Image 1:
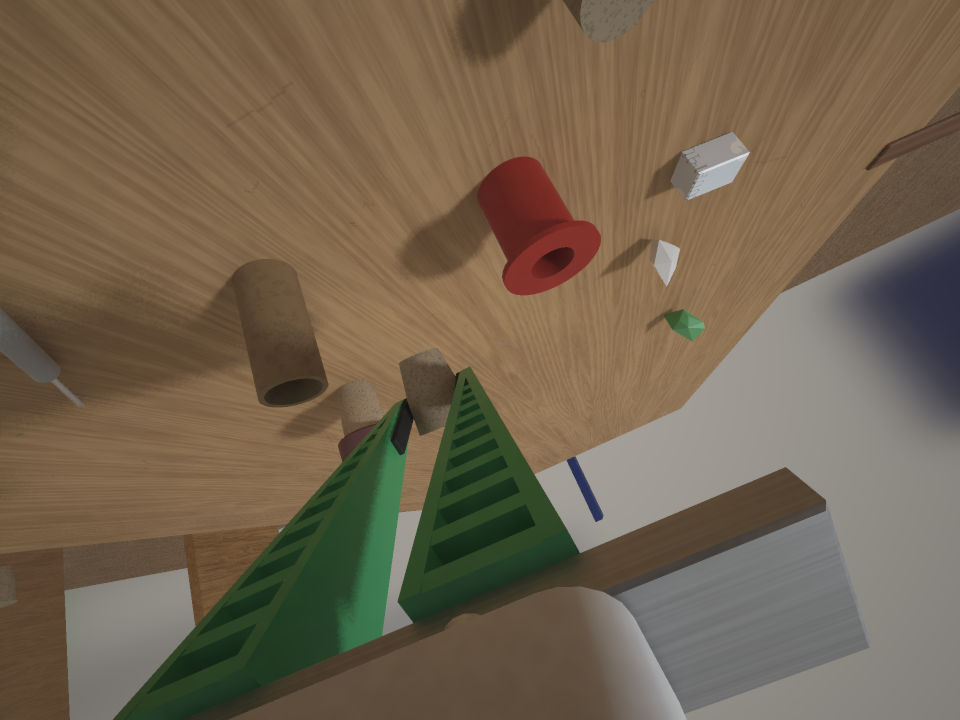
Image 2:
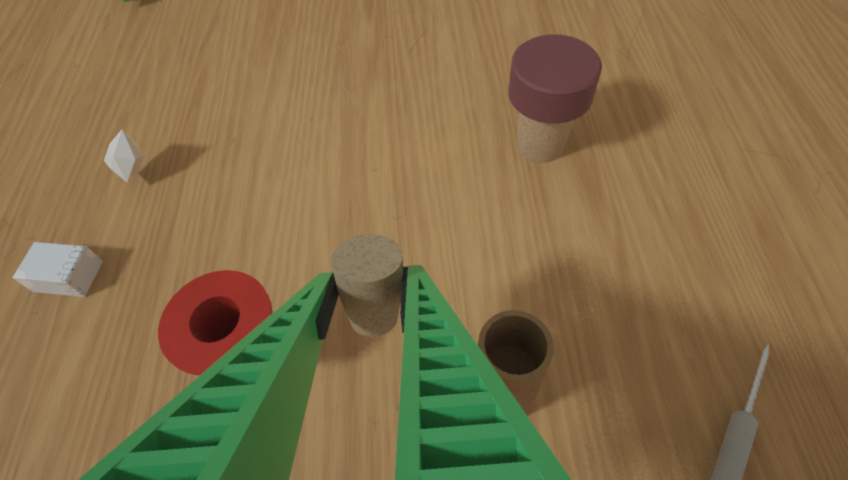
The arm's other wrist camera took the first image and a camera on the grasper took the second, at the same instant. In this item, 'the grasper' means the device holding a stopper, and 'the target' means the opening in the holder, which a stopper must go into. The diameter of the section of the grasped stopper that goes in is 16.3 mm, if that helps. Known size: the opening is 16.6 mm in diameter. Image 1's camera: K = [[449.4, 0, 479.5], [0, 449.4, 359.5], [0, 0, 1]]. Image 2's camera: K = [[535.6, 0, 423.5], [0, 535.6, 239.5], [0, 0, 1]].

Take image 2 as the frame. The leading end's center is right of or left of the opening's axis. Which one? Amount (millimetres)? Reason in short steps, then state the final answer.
Leading end at [374, 318], opening at [515, 344]
Gap along the axis ≈ 3.6 mm
Pushed straight in, it lands at [375, 323]
Its miss has a component of 138.7 px left
Scale that way ≈ 3.71 px/mm
Offset = 138.7 / 3.71 = 37.4 mm
Final answer: 37.4 mm left
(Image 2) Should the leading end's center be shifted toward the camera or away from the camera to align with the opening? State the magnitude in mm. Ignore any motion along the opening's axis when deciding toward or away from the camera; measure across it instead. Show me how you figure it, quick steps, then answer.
Image 2: leading end at [374, 318], opening at [515, 344]
Image 1: leading end at [418, 356], opening at [294, 392]
Let g be the gap along the axis, d the offset away from image 2's camera, and s the offset to the right in image 2
s ≈ -37.3 mm
In image 2 it looks -3.5 mm out along the axis: 0.38 g + 0.87 d + 0.31 s = -3.5
In image 1 it looks -1.8 mm out along the axis: 0.91 g + 0.36 d + 0.21 s = -1.8
Solving: g = 3.6 mm, d = 7.7 mm
Final answer: 7.7 mm toward
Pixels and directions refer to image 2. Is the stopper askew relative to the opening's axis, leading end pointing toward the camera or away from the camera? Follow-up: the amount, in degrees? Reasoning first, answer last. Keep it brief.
Leading end at [374, 318]
20 mm back along its center line: [367, 263]
If it were straight, that would be at [363, 283]
The difference has a component of 21.1 px away from the camera
At about 3.63 px/mm, that's 21.1 / 3.63 = 5.8 mm
Its rear end leans asin(5.8 / 20) = 17° that way, so its leading end points toward the camera
Final answer: 17° toward
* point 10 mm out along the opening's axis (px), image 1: [302, 422]
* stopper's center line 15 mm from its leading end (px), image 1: [437, 401]
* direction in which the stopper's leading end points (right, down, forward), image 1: [-0.39, -0.92, 0.07]
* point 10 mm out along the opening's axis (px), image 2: [519, 329]
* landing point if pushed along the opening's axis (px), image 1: [414, 346]
